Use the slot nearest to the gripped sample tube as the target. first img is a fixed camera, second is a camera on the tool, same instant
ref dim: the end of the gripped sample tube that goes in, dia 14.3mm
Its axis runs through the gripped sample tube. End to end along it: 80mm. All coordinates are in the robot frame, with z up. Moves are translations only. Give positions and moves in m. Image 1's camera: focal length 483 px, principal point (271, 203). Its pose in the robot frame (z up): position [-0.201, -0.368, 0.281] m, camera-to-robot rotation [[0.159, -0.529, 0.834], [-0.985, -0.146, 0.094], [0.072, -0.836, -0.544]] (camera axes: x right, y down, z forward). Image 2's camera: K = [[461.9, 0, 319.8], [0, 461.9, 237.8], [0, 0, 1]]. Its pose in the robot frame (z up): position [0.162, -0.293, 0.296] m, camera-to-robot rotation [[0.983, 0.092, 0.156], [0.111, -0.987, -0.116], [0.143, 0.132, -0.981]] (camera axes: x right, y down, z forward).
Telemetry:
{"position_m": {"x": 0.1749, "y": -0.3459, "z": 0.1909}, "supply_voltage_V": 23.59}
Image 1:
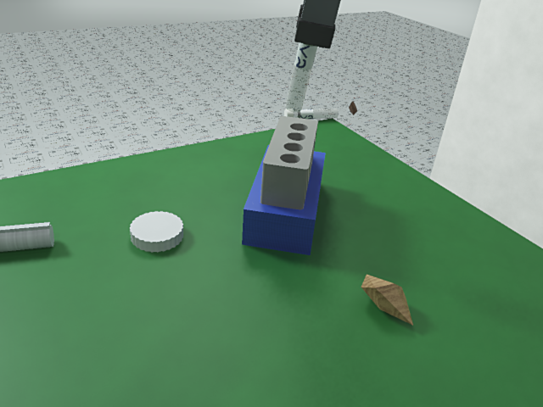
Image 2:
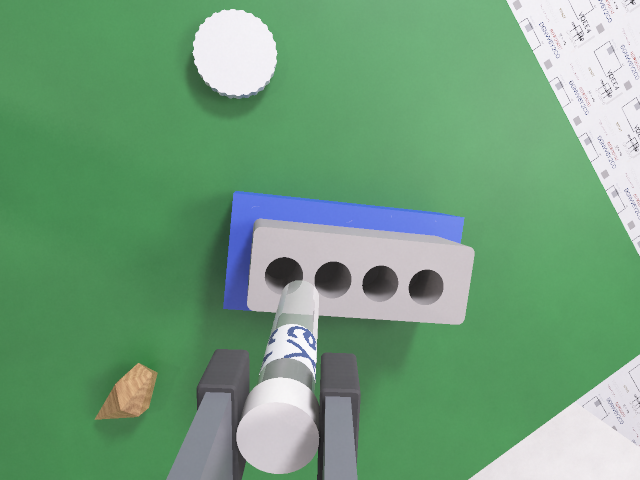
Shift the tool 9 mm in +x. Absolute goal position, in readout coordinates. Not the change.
{"x": 0.1839, "y": -0.3459, "z": 0.1909}

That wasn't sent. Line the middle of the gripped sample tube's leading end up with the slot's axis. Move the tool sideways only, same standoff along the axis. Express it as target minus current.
{"x": -0.0028, "y": -0.0020, "z": 0.0000}
